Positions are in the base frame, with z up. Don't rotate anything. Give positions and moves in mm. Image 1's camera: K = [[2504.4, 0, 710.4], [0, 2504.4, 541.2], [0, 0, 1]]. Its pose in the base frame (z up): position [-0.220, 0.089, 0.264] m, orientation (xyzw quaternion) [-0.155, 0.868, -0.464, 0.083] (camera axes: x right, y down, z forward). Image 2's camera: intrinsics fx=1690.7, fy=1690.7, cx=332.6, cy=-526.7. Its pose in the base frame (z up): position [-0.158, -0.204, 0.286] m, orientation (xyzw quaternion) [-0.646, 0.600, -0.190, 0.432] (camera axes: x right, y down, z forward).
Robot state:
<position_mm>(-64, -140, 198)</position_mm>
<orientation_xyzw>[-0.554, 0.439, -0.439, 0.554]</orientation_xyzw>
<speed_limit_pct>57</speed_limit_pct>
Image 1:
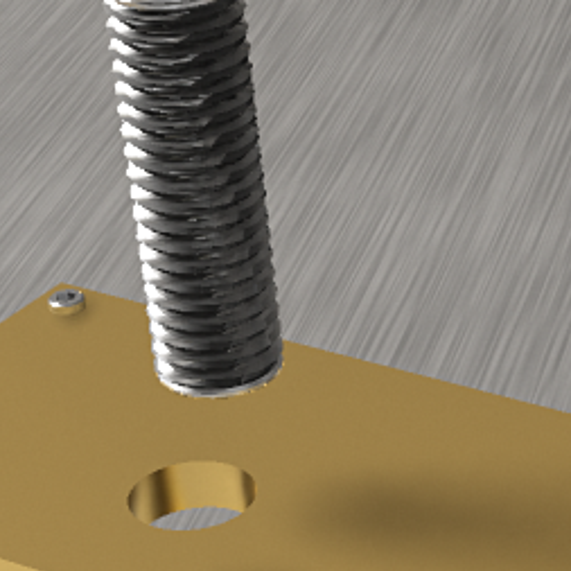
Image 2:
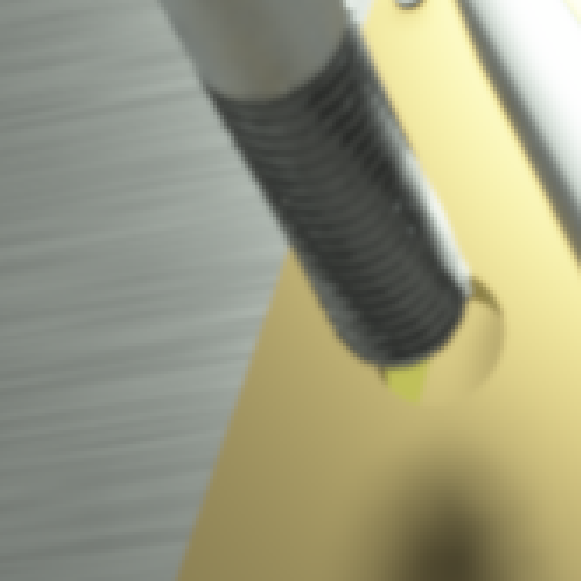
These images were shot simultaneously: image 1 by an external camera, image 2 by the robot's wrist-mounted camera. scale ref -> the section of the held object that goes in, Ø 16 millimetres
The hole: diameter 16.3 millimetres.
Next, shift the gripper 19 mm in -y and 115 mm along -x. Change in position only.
(-115, -19, 0)
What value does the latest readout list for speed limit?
57%
